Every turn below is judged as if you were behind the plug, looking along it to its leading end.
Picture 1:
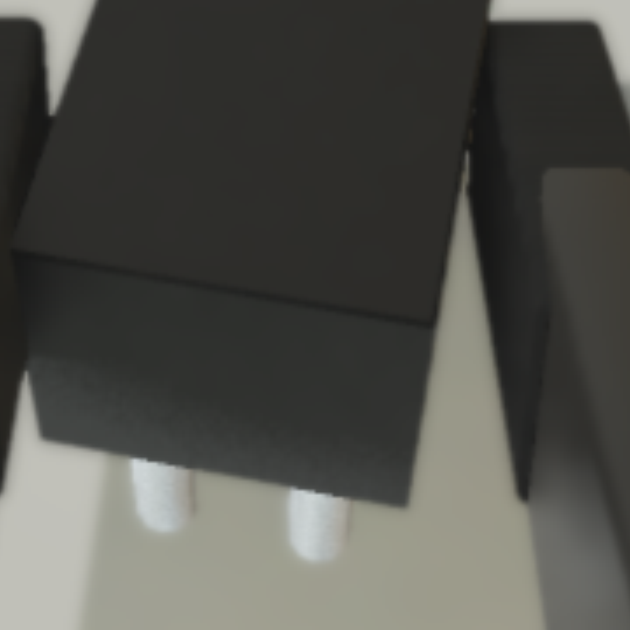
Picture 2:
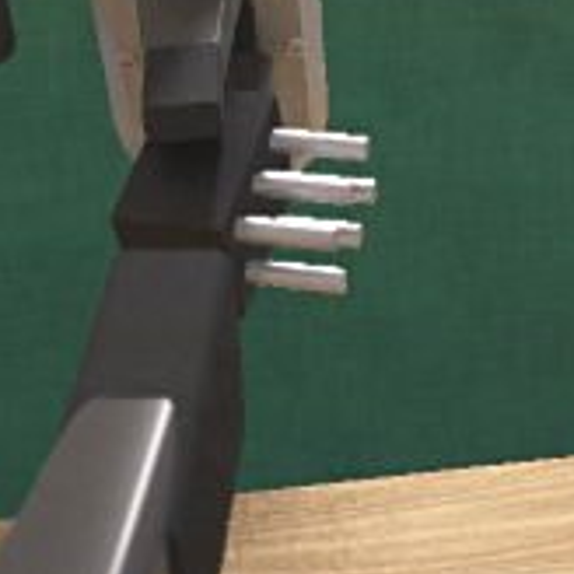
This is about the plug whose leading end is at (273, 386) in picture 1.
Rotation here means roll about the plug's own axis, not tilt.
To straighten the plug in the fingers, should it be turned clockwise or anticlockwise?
anticlockwise
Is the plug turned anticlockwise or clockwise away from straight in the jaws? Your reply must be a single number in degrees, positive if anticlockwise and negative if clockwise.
-11
